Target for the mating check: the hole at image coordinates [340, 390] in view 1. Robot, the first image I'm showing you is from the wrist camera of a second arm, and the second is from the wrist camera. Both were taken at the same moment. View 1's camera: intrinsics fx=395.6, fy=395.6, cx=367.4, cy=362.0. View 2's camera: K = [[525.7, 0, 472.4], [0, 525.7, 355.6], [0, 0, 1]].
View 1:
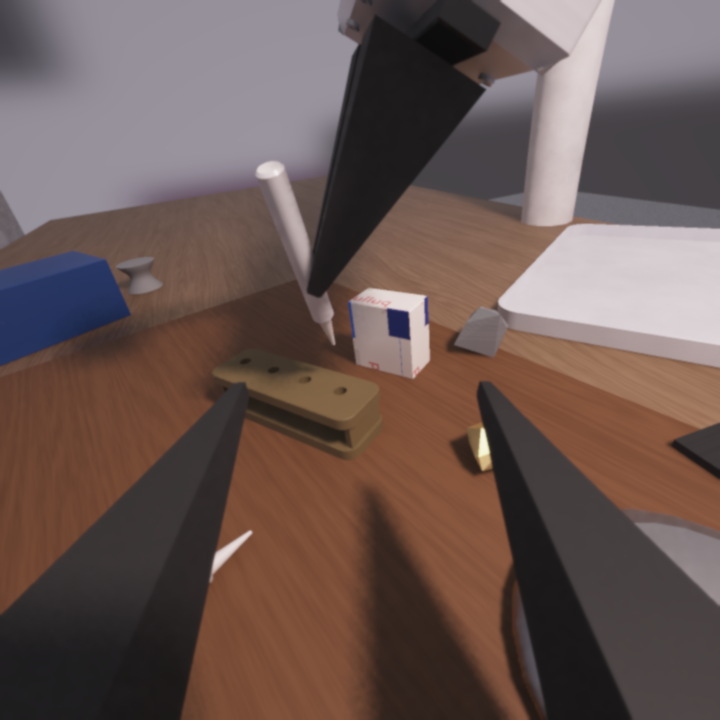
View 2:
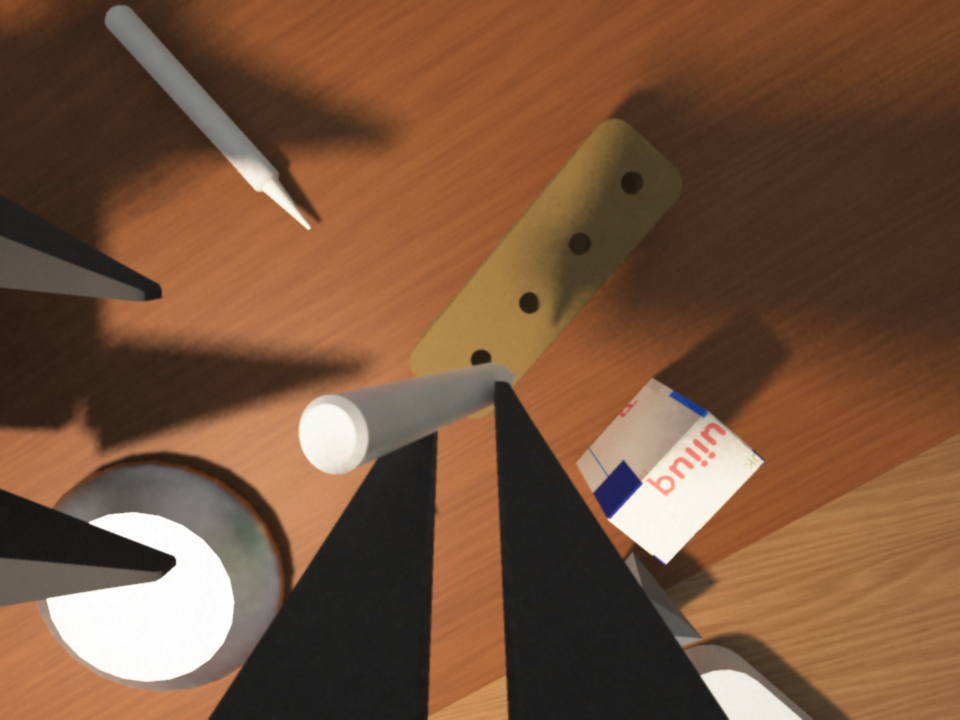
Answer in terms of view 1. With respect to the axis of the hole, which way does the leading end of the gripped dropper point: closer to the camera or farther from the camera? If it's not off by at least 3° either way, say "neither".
Farther

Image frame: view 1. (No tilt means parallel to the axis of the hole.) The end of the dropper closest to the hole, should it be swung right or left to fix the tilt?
It should be swung left.

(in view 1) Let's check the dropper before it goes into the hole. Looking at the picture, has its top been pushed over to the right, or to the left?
Left

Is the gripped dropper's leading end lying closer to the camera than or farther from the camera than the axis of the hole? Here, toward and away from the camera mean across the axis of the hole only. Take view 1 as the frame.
Farther
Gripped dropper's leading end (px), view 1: (333, 344)
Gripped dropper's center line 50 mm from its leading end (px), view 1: (302, 259)
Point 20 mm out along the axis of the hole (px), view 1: (334, 355)
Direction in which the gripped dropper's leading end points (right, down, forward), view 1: [0.17, 0.60, 0.78]
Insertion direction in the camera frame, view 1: [0.10, 0.85, 0.52]
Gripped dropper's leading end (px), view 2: (514, 375)
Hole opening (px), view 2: (481, 360)
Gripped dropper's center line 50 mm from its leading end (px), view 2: (443, 398)
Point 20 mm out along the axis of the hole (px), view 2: (483, 372)
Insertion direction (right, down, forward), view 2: [-0.01, -0.17, 0.99]
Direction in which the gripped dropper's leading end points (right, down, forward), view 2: [0.33, -0.05, 0.94]
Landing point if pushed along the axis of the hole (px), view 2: (508, 361)
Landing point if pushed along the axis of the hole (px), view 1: (340, 381)

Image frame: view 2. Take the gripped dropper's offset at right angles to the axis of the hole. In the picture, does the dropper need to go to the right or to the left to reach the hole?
It needs to go to the left.

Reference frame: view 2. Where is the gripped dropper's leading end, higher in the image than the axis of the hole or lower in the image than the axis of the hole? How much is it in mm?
Lower, 0.4 mm

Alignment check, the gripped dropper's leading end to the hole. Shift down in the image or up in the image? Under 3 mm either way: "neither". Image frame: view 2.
neither

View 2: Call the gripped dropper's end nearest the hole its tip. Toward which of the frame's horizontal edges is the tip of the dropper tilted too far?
Toward the bottom edge

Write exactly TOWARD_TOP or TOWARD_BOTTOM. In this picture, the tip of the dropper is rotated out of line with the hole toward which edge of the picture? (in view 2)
TOWARD_BOTTOM
